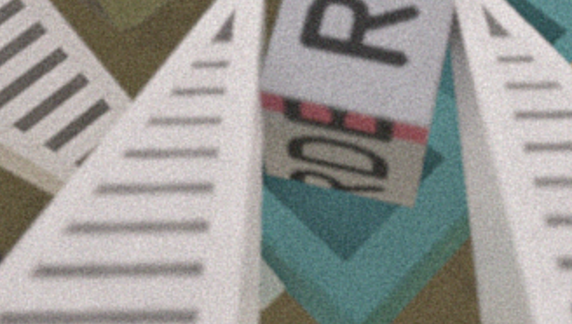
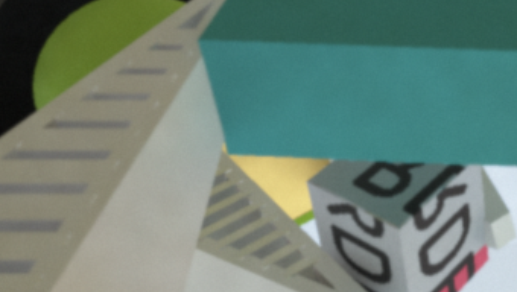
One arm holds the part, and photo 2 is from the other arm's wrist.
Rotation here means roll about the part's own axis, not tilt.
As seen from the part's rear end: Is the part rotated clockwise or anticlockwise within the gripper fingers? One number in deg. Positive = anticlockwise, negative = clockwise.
-15
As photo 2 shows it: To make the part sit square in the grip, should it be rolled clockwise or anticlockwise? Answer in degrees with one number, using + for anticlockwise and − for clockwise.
-15
